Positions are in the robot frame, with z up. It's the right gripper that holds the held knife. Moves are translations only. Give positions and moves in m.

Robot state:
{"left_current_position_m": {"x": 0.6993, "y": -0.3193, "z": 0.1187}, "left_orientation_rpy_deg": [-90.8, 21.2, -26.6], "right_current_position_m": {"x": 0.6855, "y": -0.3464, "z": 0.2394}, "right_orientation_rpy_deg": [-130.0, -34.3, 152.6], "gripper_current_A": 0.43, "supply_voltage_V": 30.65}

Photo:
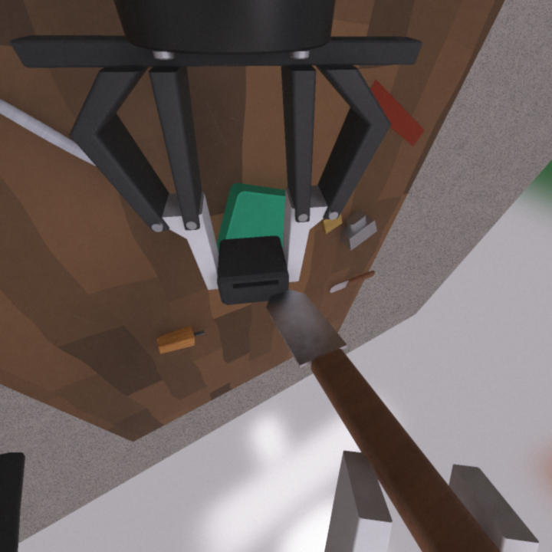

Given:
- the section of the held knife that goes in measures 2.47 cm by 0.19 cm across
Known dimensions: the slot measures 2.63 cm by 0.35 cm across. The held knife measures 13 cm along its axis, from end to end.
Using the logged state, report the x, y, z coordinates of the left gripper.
{"x": 0.6993, "y": -0.3193, "z": 0.1187}

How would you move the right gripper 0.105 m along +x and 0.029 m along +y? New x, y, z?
{"x": 0.7905, "y": -0.3174, "z": 0.2394}
